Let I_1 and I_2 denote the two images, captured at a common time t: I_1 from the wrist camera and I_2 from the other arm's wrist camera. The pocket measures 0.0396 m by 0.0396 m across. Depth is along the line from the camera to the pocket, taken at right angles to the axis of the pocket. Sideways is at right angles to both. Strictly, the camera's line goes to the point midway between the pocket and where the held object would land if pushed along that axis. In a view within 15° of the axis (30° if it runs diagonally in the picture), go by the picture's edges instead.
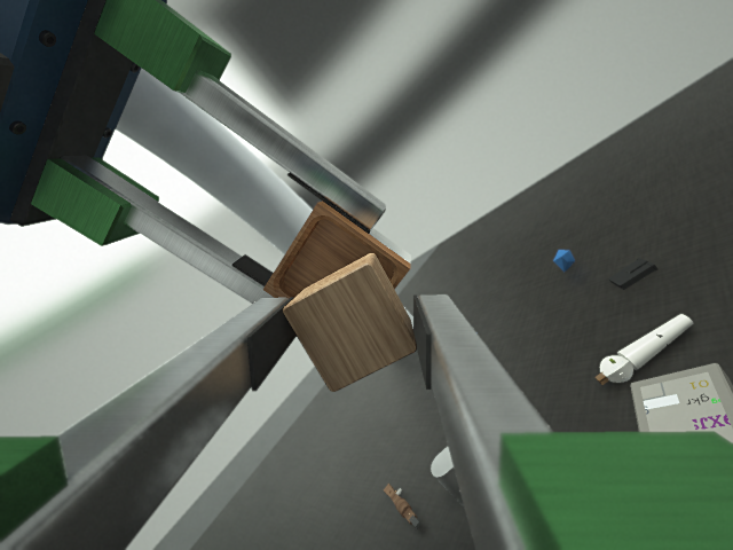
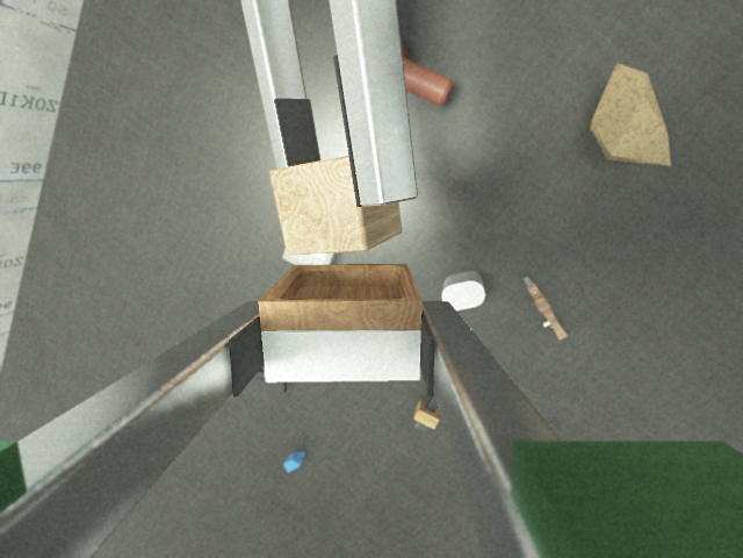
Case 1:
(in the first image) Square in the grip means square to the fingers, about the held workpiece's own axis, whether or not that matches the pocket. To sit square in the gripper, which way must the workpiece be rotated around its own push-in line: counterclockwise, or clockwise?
It must be rotated clockwise, by 27 degrees.

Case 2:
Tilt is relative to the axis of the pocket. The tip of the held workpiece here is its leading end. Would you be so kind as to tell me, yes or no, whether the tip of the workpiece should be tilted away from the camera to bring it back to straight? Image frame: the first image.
No

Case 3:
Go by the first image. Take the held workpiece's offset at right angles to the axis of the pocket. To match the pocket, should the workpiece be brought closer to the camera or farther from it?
Closer

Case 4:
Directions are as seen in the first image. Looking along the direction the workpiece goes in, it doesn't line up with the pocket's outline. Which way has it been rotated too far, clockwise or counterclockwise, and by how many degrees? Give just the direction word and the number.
clockwise 26

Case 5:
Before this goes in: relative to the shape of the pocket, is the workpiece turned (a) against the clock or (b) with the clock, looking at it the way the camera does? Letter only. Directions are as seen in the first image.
b

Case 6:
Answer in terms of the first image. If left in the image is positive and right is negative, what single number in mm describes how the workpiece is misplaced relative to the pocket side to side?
-14.0 mm
